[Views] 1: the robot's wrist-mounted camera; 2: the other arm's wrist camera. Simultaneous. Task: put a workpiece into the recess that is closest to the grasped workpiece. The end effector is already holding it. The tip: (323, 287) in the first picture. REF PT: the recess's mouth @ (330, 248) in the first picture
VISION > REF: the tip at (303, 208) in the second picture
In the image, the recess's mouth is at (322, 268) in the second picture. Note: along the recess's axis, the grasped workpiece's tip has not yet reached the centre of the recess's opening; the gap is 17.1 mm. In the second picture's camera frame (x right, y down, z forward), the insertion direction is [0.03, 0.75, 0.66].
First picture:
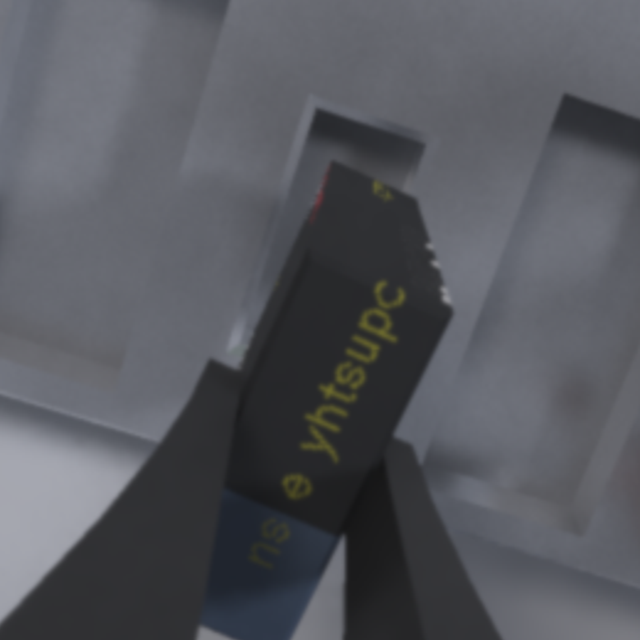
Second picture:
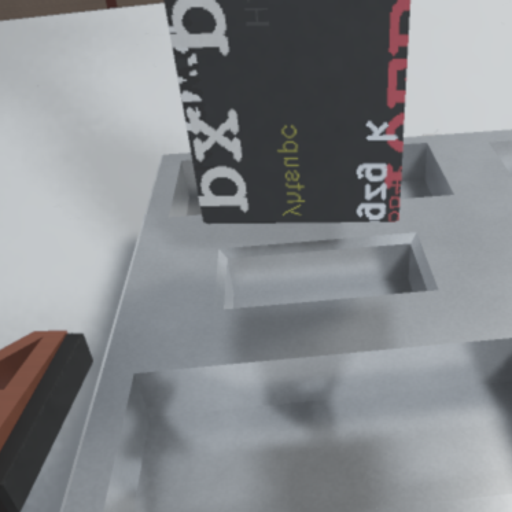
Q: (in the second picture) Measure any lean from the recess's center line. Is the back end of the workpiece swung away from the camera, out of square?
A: Yes
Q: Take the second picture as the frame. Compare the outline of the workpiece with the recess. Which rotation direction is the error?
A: Clockwise
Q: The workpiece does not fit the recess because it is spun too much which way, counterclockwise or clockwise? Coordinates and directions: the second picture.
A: clockwise
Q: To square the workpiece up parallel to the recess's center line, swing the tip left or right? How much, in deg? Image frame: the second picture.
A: 1.1° right
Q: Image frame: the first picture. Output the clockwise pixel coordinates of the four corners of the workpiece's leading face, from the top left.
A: (334, 165), (409, 199), (312, 403), (240, 371)
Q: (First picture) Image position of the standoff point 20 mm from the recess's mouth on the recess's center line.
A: (330, 272)
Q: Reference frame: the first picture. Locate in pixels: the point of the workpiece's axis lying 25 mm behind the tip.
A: (317, 322)
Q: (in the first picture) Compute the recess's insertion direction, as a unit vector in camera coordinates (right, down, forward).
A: [0.00, -0.27, 0.96]
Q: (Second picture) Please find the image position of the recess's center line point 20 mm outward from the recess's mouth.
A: (318, 196)
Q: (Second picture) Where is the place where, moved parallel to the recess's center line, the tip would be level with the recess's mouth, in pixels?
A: (308, 269)
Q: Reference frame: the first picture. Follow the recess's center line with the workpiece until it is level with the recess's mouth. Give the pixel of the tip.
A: (323, 265)
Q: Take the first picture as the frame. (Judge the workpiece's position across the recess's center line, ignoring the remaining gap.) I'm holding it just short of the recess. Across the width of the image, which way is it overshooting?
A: To the left.
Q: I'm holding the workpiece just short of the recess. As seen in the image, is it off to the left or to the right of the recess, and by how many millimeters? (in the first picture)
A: To the left, 1.4 mm
